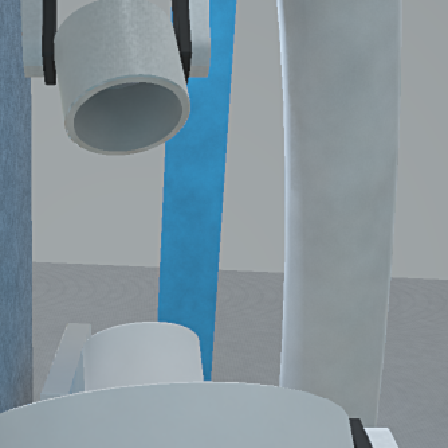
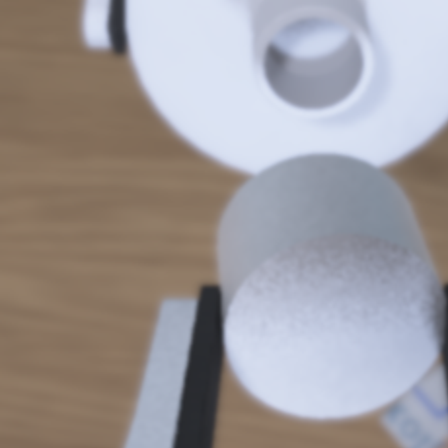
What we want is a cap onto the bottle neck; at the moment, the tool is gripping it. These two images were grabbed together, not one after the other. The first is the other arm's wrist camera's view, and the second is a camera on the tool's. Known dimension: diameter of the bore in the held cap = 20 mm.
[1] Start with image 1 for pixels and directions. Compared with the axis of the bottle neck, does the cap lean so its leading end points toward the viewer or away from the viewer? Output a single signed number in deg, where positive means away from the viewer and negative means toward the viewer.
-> 1

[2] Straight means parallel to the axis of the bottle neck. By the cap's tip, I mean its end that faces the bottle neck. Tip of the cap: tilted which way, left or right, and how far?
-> 5° to the right

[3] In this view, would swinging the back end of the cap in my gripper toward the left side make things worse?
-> Yes

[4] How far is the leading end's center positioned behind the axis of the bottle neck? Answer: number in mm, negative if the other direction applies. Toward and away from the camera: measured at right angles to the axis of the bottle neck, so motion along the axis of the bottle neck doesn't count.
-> 2

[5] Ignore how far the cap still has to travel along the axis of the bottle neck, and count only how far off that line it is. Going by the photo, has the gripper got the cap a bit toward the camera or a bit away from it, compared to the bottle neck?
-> A bit away from the camera, 2 mm.

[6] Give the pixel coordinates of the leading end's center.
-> [128, 118]

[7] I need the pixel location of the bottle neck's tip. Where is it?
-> [140, 343]

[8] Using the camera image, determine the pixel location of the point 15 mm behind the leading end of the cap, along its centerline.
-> [115, 53]

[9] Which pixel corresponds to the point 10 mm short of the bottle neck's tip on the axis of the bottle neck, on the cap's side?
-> [135, 286]

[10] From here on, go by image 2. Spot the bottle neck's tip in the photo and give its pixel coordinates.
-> [313, 65]

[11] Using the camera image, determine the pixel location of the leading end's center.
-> [316, 239]

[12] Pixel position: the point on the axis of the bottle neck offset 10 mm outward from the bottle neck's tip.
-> [316, 93]

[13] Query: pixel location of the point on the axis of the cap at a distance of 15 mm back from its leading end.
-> [334, 315]

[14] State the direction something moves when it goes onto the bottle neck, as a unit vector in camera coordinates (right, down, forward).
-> [-0.05, -0.46, 0.89]

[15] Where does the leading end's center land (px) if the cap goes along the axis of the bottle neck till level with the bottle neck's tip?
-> [305, 78]

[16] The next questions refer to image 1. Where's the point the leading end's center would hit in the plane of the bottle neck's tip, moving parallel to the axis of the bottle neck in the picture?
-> [148, 348]
